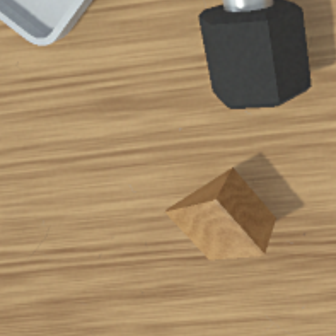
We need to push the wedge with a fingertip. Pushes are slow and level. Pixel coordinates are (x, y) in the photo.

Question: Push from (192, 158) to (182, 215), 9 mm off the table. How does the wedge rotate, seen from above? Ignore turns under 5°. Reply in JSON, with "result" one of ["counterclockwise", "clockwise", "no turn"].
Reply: {"result": "counterclockwise"}
